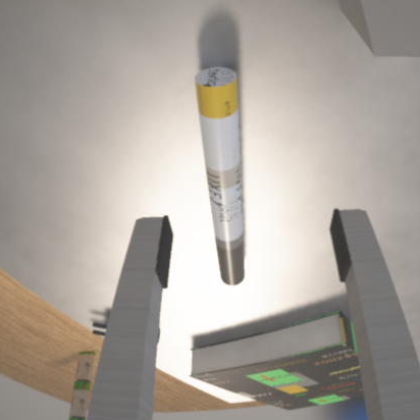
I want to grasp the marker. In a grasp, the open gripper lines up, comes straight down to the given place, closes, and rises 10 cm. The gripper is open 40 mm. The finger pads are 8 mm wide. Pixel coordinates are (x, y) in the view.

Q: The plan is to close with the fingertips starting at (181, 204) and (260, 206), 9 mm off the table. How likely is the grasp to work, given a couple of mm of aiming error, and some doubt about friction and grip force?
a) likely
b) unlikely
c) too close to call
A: c
